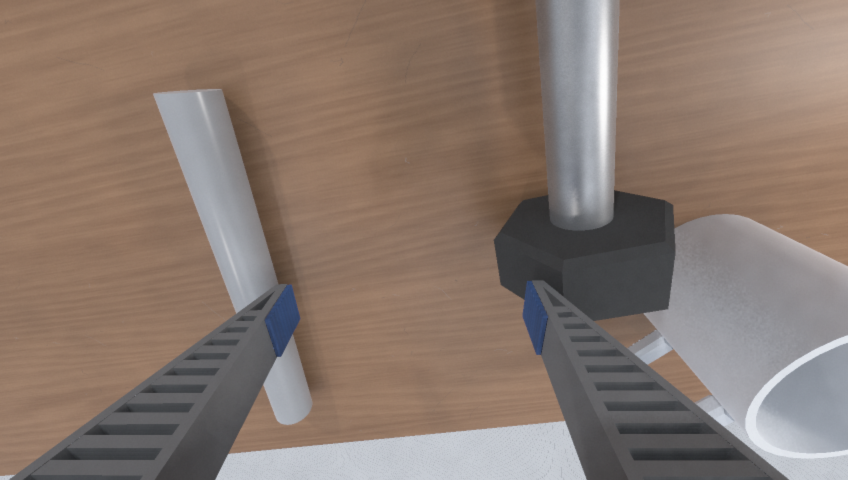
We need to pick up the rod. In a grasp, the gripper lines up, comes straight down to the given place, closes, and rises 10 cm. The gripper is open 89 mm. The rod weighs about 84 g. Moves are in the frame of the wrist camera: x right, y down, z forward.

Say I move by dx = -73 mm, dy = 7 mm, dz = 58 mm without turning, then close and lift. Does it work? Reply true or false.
true

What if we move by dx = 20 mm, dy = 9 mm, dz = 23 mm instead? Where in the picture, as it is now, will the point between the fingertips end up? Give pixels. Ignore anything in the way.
(455, 310)

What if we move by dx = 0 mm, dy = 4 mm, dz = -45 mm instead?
(401, 347)

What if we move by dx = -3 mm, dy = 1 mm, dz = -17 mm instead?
(398, 311)

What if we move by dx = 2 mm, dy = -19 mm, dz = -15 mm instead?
(412, 254)

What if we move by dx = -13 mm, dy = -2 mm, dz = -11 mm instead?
(373, 300)

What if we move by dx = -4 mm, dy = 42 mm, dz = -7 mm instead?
(398, 418)
